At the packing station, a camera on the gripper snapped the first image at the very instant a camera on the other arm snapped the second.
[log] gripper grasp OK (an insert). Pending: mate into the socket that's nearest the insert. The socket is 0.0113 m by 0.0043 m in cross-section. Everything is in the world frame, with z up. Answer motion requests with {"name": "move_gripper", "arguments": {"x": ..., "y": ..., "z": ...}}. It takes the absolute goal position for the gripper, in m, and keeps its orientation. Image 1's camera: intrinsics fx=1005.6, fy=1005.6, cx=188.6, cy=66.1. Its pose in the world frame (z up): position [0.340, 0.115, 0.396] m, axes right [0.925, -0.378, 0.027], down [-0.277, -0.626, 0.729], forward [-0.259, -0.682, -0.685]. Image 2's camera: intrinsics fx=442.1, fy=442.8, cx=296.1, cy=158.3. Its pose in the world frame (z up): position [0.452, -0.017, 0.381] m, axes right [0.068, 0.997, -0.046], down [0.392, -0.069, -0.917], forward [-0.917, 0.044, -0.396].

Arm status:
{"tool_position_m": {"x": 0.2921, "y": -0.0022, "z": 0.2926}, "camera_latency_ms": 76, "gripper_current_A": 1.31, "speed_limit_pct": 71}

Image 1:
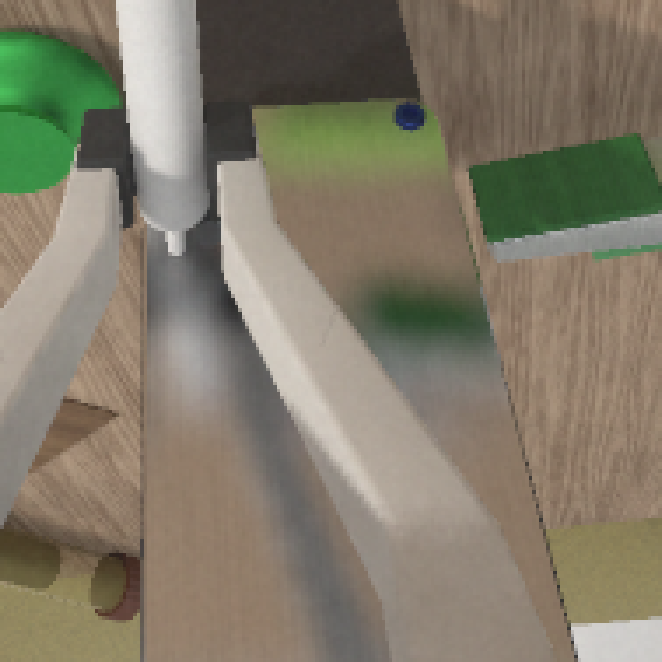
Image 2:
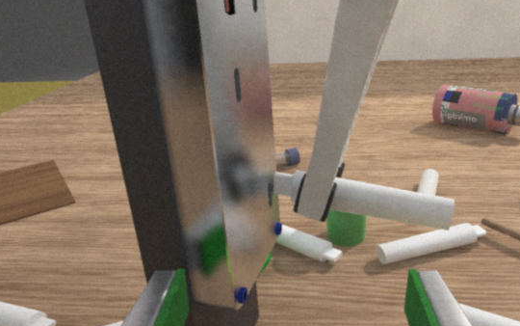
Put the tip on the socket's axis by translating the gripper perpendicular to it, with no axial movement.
{"name": "move_gripper", "arguments": {"x": 0.2972, "y": -0.0039, "z": 0.2897}}
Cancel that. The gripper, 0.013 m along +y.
{"name": "move_gripper", "arguments": {"x": 0.2921, "y": 0.0108, "z": 0.2926}}
